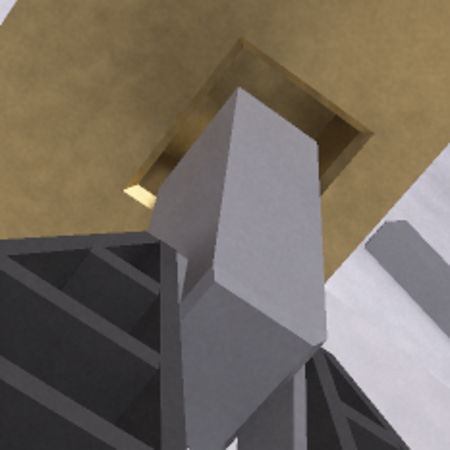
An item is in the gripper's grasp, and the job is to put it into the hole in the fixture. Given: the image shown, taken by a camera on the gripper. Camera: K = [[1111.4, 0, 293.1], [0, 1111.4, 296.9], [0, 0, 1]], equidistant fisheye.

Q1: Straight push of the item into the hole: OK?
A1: Yes. It's lined up and straight, so slide it straight in.

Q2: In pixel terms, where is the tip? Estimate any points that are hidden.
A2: (237, 162)

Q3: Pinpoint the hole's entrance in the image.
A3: (246, 161)

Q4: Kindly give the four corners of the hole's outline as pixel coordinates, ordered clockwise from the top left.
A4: (243, 50), (360, 135), (250, 265), (136, 188)

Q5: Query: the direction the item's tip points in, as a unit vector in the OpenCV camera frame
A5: [0.00, -0.49, 0.87]

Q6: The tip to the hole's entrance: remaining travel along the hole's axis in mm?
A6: 3 mm

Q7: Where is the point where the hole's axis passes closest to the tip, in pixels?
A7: (246, 168)

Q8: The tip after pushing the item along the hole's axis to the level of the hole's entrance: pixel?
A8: (238, 155)

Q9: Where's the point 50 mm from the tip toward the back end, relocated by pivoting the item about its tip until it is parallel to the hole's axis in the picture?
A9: (213, 364)
